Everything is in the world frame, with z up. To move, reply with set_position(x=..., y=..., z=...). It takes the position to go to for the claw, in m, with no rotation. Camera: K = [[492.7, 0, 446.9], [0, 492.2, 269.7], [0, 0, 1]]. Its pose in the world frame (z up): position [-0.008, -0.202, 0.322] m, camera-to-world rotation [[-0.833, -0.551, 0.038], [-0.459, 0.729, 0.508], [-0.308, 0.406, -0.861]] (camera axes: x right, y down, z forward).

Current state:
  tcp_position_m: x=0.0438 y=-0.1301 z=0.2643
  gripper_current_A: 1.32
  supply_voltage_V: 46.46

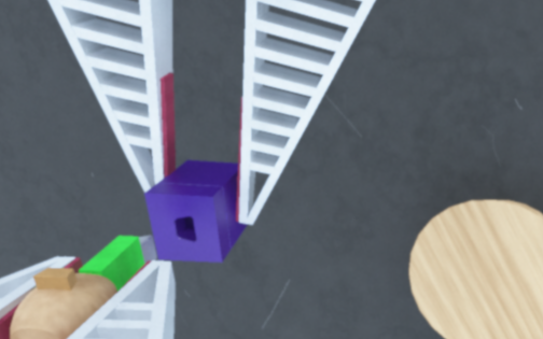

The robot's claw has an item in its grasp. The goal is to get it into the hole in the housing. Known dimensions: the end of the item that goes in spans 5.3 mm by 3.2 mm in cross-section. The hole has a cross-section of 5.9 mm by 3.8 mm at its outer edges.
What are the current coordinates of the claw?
x=0.0438 y=-0.1301 z=0.2643
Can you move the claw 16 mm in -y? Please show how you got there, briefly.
Now at x=0.0438 y=-0.1301 z=0.2643
Move by x=0.0000 y=-0.0160 z=0.0000
x: 0.0438 + 0.0000 = 0.0438
y: -0.1301 - 0.0160 = -0.1461
z: 0.2643 + 0.0000 = 0.2643
Answer: set_position(x=0.0438, y=-0.1461, z=0.2643)
